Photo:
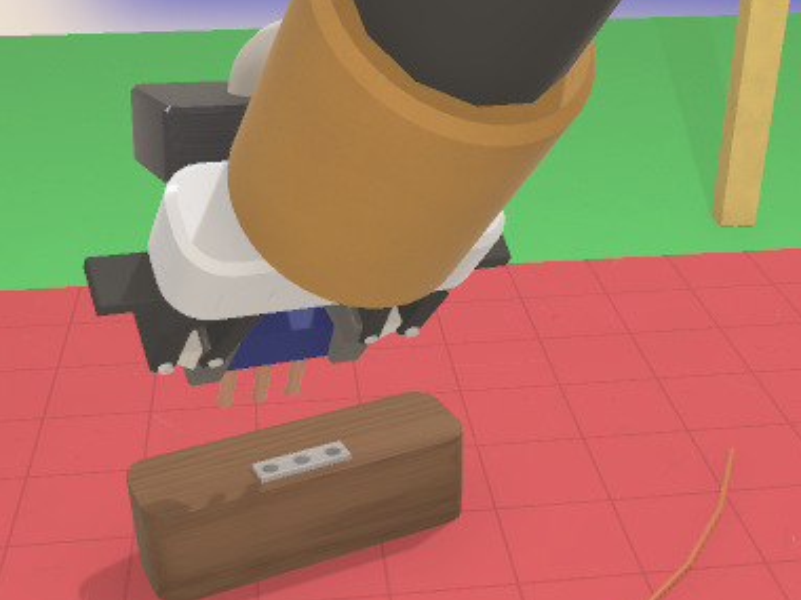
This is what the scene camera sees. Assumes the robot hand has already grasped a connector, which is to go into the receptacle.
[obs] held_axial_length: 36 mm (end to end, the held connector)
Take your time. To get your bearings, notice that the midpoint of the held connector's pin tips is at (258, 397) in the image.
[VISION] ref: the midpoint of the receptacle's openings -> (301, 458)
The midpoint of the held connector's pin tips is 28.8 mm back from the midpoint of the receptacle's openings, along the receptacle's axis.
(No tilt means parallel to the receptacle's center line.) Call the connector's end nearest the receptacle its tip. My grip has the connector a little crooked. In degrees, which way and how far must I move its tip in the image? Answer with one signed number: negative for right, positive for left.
-11°
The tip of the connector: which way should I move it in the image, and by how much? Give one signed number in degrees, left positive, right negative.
-11°
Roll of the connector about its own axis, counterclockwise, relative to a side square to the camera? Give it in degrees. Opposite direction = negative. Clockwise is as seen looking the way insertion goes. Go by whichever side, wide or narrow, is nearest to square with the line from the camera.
28
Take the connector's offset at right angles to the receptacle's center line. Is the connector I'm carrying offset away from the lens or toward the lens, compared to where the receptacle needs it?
It's offset toward the lens.
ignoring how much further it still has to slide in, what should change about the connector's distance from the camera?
make it farther
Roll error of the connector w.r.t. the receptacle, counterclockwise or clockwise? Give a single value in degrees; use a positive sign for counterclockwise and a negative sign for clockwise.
1
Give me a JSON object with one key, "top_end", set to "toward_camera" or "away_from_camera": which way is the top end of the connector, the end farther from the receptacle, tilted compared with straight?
{"top_end": "toward_camera"}
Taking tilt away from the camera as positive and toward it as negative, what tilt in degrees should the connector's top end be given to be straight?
+16°
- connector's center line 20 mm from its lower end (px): (266, 354)
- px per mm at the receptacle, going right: 2.8
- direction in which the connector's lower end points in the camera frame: [-0.24, 0.67, 0.70]
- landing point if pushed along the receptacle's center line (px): (265, 467)
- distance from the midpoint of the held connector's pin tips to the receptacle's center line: 13.7 mm
